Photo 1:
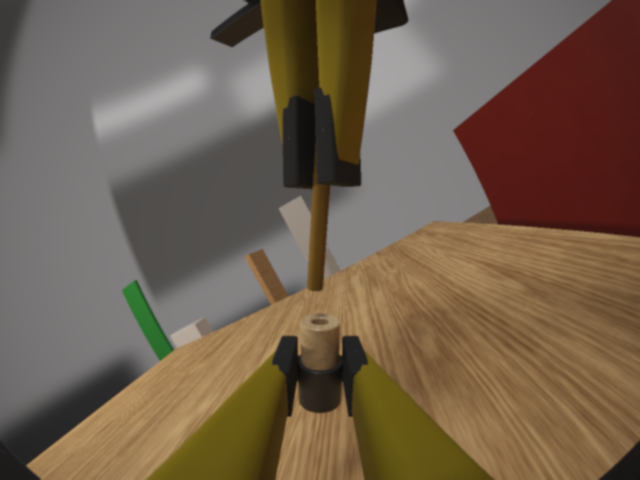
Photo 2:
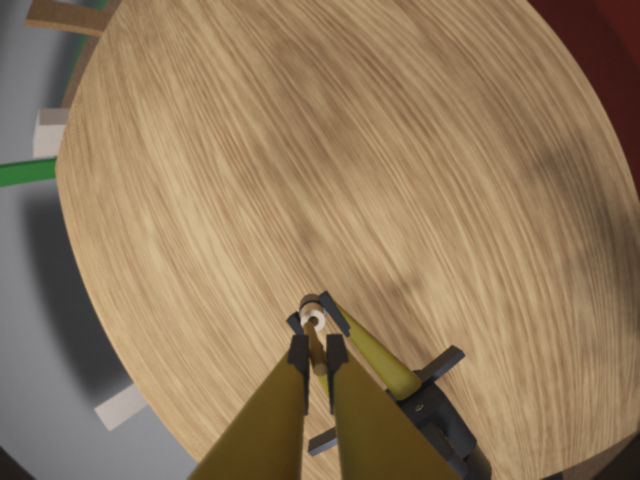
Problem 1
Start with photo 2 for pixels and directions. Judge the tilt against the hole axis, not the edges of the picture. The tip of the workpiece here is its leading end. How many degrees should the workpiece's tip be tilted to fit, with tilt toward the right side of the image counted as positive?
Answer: 4°
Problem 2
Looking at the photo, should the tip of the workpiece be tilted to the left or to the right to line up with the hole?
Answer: To the right.
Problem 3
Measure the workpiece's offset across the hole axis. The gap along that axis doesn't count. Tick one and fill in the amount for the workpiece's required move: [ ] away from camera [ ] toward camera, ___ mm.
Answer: Away from camera, 0.9 mm
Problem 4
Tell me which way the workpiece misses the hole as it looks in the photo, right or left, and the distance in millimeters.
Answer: Left, 2.6 millimeters
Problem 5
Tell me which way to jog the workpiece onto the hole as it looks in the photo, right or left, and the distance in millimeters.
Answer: Right, 2.6 millimeters
